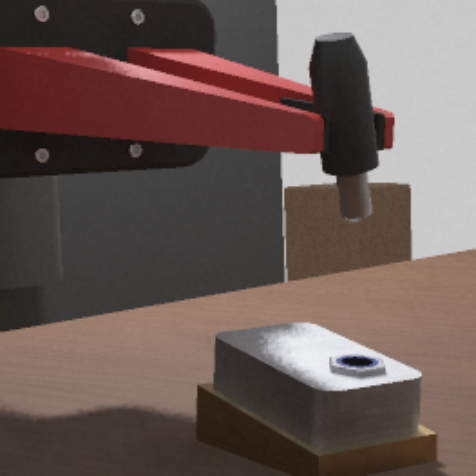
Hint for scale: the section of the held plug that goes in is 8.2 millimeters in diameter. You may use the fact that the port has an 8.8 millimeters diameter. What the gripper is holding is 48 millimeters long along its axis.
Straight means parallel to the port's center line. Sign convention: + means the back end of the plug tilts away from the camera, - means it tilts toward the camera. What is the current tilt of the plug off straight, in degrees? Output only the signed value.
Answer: -9
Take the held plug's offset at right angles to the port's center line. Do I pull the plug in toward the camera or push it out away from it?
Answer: Push it out away from the camera, 8.8 mm.
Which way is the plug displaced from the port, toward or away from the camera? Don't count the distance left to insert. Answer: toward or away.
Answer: toward
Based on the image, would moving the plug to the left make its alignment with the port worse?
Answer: Yes
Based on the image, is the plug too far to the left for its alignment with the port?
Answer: Yes
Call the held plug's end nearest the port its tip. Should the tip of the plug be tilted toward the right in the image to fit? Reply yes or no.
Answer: no
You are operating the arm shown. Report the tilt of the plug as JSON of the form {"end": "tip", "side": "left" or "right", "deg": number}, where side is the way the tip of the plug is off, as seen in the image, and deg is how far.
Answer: {"end": "tip", "side": "right", "deg": 10}
